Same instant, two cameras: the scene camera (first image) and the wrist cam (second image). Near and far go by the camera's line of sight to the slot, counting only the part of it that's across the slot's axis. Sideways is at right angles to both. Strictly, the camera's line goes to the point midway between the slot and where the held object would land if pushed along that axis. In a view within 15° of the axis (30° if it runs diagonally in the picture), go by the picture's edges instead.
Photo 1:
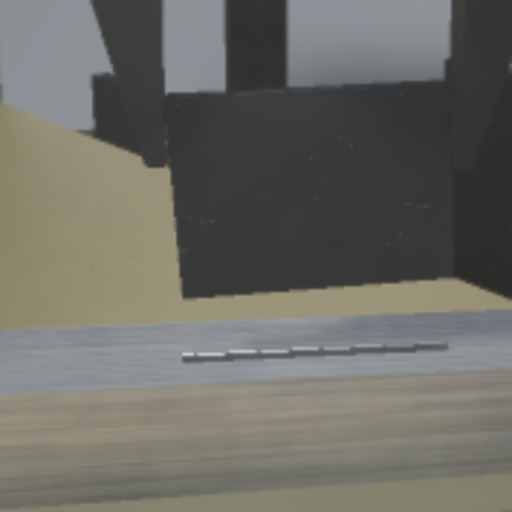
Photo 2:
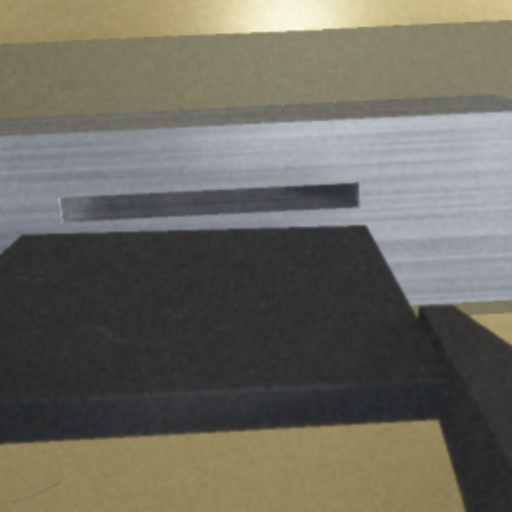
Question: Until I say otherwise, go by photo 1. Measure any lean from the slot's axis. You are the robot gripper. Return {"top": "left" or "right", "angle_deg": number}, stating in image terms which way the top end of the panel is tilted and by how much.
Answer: {"top": "left", "angle_deg": 3.4}

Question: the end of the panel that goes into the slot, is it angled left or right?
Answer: right

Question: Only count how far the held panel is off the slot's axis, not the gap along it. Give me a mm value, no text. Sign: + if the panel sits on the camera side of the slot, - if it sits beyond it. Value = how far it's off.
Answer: -2.4
